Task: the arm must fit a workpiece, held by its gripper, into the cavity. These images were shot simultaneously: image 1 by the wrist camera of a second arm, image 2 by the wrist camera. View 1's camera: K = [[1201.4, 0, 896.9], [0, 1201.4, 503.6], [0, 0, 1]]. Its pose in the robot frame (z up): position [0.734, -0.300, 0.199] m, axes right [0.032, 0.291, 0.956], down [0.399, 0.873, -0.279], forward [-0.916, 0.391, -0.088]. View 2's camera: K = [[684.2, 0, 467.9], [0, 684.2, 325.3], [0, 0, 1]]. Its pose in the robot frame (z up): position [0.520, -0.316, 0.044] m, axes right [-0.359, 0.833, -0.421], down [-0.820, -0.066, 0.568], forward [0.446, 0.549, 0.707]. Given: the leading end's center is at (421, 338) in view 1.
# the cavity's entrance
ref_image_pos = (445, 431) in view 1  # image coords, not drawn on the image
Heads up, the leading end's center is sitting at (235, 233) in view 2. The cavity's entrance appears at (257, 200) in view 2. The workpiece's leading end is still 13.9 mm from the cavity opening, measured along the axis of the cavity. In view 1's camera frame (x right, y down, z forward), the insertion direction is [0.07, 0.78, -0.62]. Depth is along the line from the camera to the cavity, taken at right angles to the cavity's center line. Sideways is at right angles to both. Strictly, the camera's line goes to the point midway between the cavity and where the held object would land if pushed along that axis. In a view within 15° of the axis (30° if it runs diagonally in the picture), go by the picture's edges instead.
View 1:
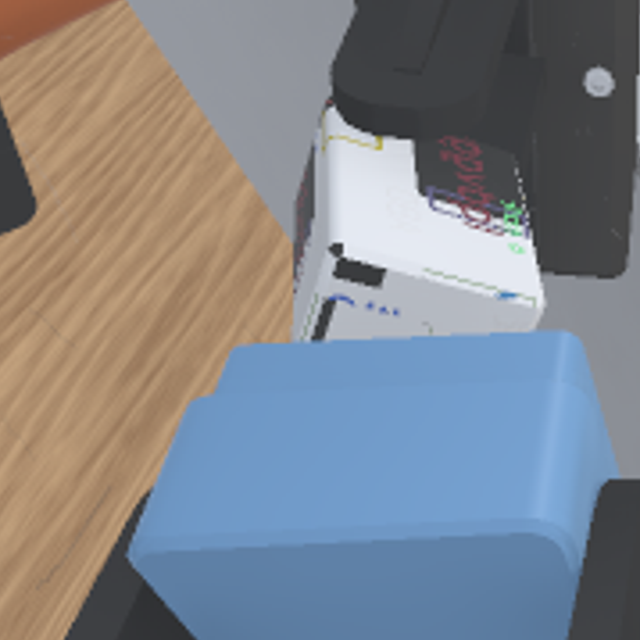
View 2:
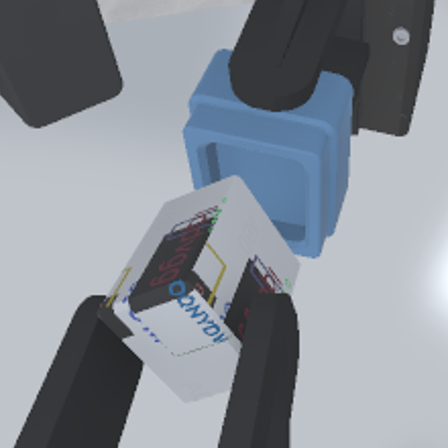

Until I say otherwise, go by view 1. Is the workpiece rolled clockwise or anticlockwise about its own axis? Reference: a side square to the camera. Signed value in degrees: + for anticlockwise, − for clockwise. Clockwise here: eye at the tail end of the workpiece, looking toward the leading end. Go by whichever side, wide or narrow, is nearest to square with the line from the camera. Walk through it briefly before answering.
Across its leading end, its midline runs from (319, 314) to (514, 360)
Square to the camera, that would run from (317, 341) to (519, 334)
So it's rolled about 20° anticlockwise
Final answer: 20
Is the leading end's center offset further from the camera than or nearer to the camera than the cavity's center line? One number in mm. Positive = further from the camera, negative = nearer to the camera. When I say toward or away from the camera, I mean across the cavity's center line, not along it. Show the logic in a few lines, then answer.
View 1: leading end at (421, 338), cavity at (445, 431)
View 2: leading end at (235, 233), cavity at (257, 200)
Let g be the gap along the axis, d the offset away from view 1's camera, and s the offset to the right in view 1
s ≈ -4.3 mm
In view 1 it looks 9.2 mm out along the axis: 0.76 g - 0.65 d - 0.01 s = 9.2
In view 2 it looks -1.3 mm across the axis (right is positive): 0.73 d + 0.69 s = -1.3
Solving: g = 14.0 mm, d = 2.3 mm
Final answer: 2.3
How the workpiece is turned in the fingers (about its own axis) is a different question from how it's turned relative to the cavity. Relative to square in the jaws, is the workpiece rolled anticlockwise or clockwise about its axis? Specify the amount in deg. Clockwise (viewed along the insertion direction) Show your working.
Across its leading end, its midline runs from (319, 314) to (514, 360)
Square in the fingers, that would run from (317, 343) to (519, 333)
So it's rolled about 21° anticlockwise
Final answer: Anticlockwise, 21 degrees
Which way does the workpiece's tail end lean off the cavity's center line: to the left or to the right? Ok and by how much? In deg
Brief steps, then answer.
Leading end at (421, 338)
30 mm back along its center line: (407, 188)
If it were straight, that would be at (465, 166)
The difference has a component of 52.3 px to the left
At about 8.95 px/mm, that's 52.3 / 8.95 = 5.8 mm
Its tail end leans asin(5.8 / 30) = 11° that way, so its leading end points to the right
Final answer: Left, 11 degrees
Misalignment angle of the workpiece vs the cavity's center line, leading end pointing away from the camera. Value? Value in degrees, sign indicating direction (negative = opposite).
-10
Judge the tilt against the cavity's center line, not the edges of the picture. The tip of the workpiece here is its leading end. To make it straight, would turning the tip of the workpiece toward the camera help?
No
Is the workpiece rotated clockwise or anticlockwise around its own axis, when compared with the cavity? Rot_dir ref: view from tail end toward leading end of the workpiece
Anticlockwise
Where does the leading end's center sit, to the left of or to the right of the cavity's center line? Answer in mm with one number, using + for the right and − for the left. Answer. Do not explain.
-4.3
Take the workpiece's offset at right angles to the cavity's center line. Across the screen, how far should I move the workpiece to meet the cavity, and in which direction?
4.3 mm to the right
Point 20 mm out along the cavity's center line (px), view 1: (475, 295)
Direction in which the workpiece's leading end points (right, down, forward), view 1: [0.31, 0.70, -0.64]
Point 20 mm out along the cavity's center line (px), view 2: (227, 274)
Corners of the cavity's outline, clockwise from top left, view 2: (201, 144), (302, 165), (304, 247), (217, 230)
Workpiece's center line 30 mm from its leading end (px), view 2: (188, 340)
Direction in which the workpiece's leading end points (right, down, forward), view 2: [-0.01, -0.66, 0.75]
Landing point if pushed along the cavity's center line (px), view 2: (256, 183)
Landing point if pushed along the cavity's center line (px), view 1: (396, 435)
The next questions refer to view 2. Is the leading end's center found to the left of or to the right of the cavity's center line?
Left
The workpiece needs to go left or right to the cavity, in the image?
Right
